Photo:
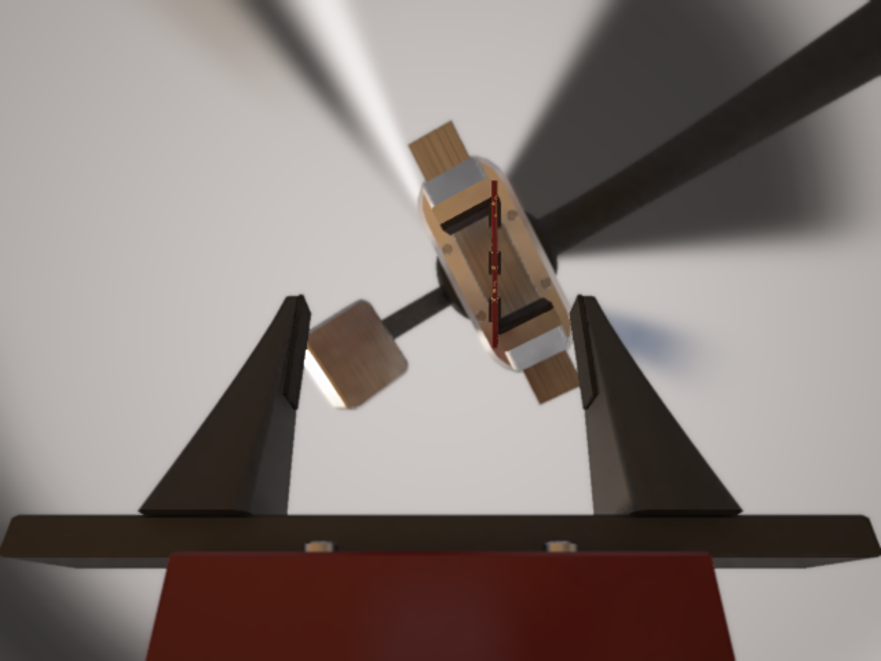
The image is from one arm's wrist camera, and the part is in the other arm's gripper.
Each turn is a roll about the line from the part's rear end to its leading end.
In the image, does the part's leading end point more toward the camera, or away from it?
toward
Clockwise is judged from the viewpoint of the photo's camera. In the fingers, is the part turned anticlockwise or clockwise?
clockwise
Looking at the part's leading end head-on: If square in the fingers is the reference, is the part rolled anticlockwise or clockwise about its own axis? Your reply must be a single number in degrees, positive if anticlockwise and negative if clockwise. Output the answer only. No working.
-26
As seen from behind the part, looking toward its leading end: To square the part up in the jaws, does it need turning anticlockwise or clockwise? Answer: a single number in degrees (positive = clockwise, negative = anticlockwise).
26
